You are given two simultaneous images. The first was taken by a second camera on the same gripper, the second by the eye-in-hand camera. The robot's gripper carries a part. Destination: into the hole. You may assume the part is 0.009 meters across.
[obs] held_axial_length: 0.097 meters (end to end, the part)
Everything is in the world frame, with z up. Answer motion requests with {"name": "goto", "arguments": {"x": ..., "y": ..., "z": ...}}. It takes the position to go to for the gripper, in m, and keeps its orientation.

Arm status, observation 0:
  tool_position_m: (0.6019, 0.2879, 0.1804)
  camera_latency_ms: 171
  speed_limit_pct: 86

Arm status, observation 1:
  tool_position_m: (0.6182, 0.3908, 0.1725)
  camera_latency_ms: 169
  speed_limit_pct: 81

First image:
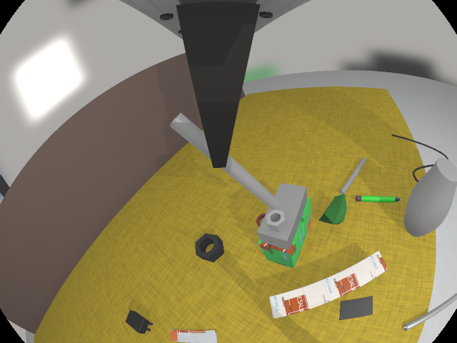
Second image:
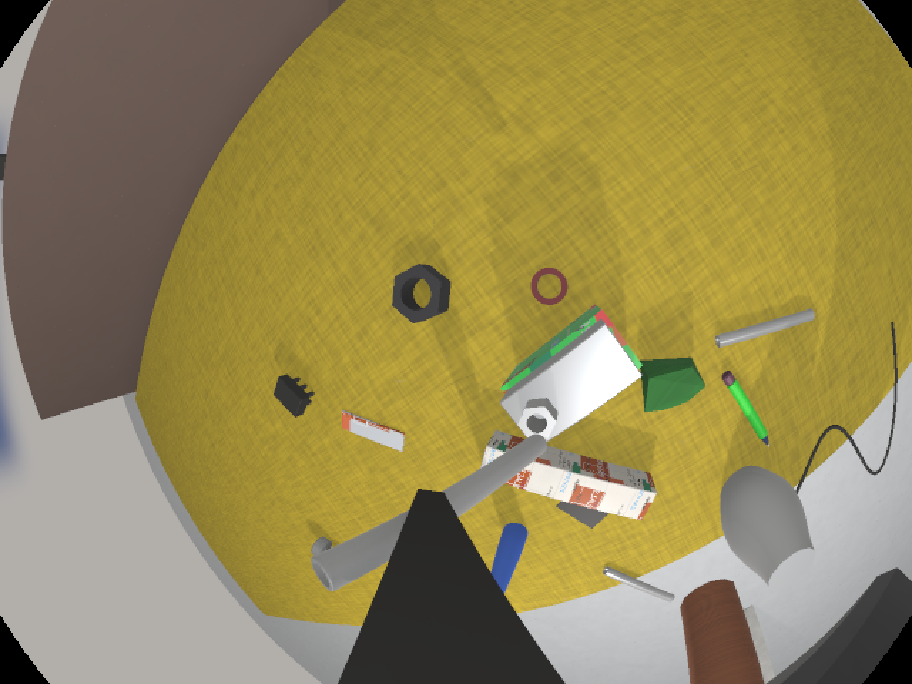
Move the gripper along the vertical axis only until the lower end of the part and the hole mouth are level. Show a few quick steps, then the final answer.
Now at (0.6182, 0.3908, 0.1725)
Move by (0.0000, 0.0000, -0.0188)
x: 0.6182 + 0.0000 = 0.6182
y: 0.3908 + 0.0000 = 0.3908
z: 0.1725 - 0.0188 = 0.1537
Answer: {"name": "goto", "arguments": {"x": 0.6182, "y": 0.3908, "z": 0.1537}}
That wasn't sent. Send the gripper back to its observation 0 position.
{"name": "goto", "arguments": {"x": 0.6019, "y": 0.2879, "z": 0.1804}}
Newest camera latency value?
169 ms
